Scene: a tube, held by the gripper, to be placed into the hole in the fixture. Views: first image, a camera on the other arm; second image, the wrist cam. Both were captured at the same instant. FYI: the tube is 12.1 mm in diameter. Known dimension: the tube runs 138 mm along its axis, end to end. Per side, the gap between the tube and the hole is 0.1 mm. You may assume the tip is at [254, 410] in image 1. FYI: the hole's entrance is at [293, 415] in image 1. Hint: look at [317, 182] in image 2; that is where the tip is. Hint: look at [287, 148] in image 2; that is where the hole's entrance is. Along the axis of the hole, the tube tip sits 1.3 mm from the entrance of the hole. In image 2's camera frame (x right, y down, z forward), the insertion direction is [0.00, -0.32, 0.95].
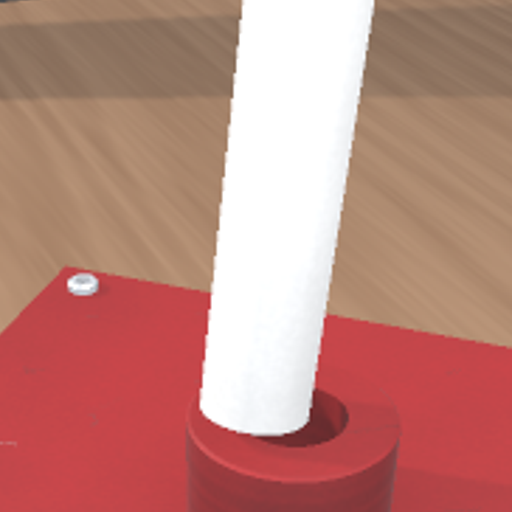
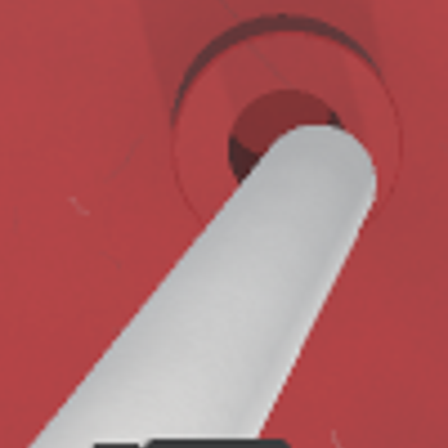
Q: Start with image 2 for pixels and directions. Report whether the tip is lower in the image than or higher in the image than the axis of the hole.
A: lower
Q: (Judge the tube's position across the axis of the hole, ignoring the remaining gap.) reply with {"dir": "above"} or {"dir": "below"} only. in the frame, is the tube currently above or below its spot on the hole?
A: {"dir": "below"}
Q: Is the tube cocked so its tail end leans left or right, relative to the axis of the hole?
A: left
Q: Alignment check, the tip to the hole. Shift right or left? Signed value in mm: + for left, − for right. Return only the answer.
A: +3
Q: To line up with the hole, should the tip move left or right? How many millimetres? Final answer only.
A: left, 3 mm
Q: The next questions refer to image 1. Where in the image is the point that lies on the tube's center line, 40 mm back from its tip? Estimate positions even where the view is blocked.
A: [305, 23]
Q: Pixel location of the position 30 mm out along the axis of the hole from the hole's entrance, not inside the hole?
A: [307, 155]
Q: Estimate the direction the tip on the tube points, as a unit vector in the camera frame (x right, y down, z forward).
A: [-0.11, 0.84, 0.53]
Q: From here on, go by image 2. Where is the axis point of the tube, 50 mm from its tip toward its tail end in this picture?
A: [239, 304]
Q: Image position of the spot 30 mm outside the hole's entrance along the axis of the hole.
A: [301, 213]
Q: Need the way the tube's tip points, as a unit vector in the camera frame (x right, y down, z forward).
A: [0.18, -0.31, 0.93]
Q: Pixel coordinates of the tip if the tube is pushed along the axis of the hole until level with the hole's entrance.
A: [316, 180]
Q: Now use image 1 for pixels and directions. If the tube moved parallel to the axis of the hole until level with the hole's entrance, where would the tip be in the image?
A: [254, 419]
